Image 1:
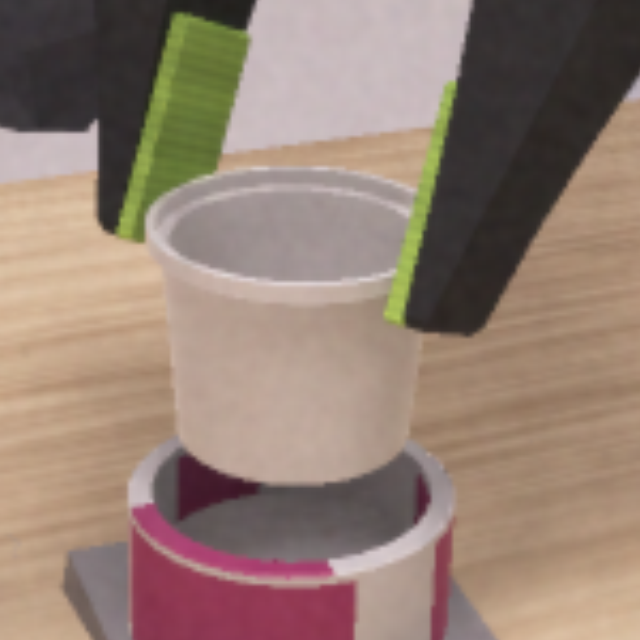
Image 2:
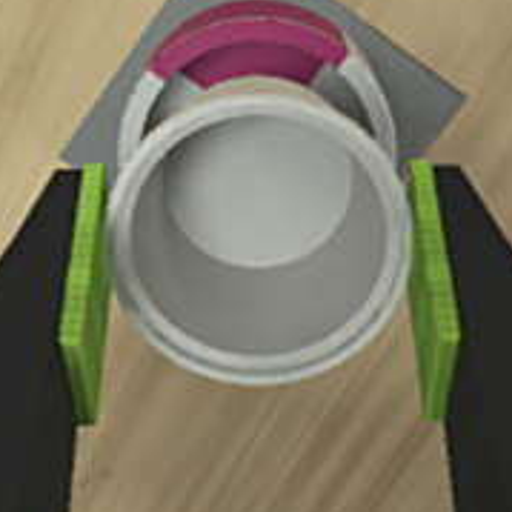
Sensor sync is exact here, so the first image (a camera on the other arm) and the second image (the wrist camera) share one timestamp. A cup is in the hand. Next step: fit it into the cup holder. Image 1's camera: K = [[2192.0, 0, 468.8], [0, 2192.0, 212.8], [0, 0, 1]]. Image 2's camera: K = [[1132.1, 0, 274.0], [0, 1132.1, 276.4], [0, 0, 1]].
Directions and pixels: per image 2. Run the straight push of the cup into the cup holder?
Yes. It's lined up and straight, so push it straight in.
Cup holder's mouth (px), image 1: (292, 487)
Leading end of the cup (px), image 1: (294, 426)
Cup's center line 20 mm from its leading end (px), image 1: (298, 263)
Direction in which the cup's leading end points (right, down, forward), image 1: [-0.05, 0.92, 0.39]
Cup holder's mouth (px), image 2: (257, 159)
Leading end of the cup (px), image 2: (258, 177)
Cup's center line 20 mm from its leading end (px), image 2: (258, 231)
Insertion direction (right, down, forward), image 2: [-0.02, -0.38, 0.92]
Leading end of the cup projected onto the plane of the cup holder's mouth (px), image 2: (257, 159)
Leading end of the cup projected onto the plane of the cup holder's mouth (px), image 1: (292, 487)
